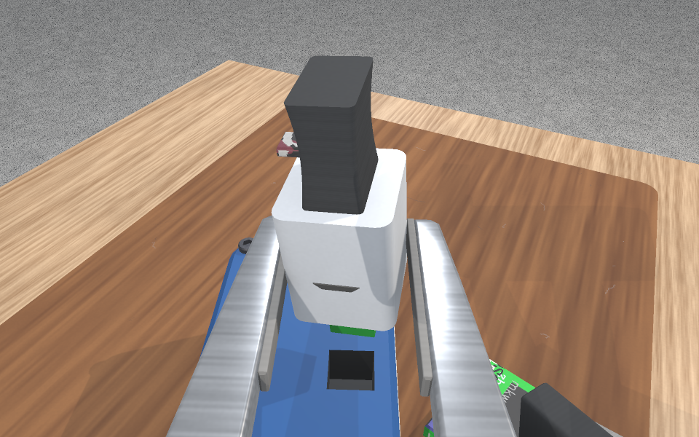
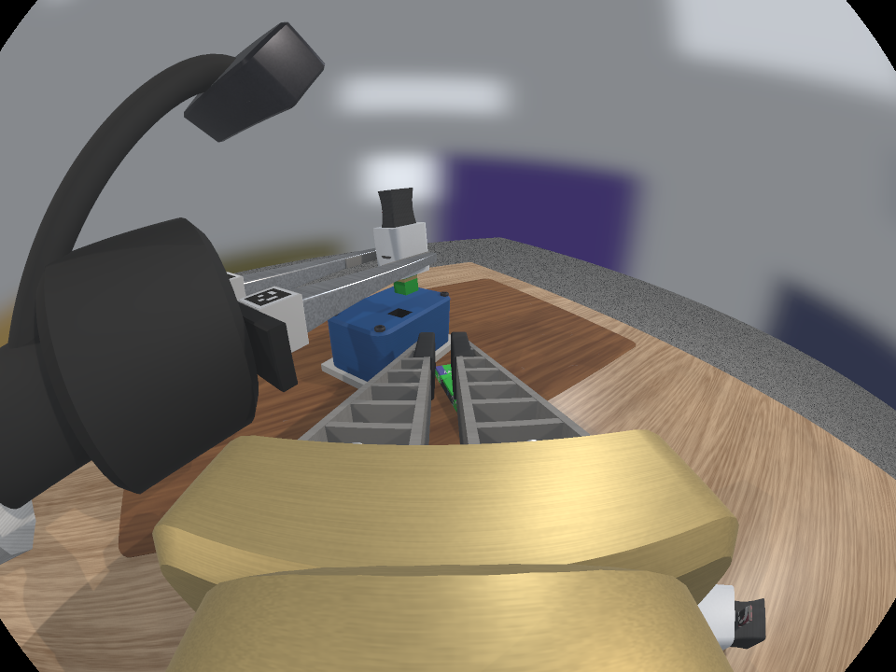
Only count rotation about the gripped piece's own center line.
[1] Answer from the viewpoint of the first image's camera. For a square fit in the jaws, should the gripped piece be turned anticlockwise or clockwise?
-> Anticlockwise
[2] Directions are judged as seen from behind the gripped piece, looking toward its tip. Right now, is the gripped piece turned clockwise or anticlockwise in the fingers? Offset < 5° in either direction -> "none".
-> Clockwise
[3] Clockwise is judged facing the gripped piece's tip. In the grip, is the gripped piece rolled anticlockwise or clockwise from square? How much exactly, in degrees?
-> Anticlockwise, 10°
